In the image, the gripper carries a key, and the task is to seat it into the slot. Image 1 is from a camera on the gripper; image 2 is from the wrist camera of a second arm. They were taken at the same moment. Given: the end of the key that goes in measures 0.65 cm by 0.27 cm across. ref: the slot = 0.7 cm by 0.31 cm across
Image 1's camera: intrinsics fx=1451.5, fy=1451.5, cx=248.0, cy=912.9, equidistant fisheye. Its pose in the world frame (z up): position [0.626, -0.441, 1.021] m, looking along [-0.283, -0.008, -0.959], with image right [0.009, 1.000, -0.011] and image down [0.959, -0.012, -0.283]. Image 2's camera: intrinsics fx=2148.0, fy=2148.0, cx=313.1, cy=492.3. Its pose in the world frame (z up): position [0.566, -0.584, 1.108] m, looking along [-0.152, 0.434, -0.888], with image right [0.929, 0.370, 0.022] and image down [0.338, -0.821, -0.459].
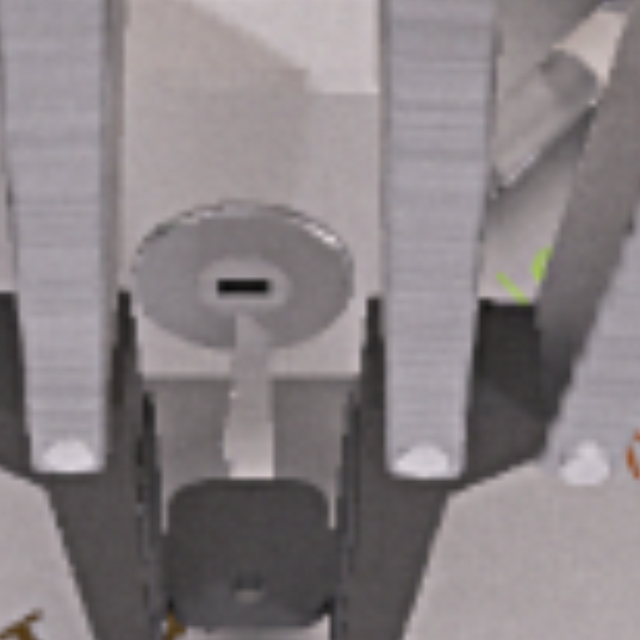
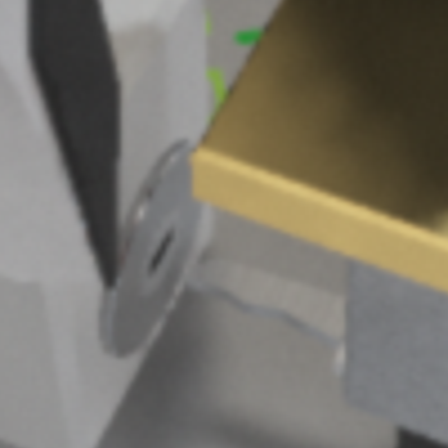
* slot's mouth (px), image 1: (243, 286)
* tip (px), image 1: (244, 324)
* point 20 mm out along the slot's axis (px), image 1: (239, 402)
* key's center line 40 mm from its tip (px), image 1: (249, 568)
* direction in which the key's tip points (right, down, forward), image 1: [-0.02, -0.95, 0.32]
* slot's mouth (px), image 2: (160, 252)
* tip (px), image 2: (189, 275)
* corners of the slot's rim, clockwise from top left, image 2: (171, 225), (172, 239), (149, 279), (148, 266)
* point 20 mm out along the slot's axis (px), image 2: (298, 304)
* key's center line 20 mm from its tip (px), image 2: (329, 320)
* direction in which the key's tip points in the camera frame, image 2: [-0.93, -0.31, 0.18]
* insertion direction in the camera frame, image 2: [-0.92, -0.36, 0.16]
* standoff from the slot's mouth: 4.1 mm
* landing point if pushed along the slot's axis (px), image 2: (162, 265)
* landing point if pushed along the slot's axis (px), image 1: (244, 302)
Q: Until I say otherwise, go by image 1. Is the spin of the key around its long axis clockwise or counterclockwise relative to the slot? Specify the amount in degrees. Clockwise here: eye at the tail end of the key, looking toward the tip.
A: Hard to tell from this view: somewhere between 15 deg clockwise and 22 deg counterclockwise. A closer look or another angle would help.
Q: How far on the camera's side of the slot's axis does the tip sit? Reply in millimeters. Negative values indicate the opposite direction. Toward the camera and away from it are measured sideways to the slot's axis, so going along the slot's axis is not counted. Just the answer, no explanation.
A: -3.3
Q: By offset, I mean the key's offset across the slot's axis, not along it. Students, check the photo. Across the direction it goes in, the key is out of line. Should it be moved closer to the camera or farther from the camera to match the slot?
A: Closer
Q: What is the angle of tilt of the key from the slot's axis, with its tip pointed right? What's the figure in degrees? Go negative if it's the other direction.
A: -2
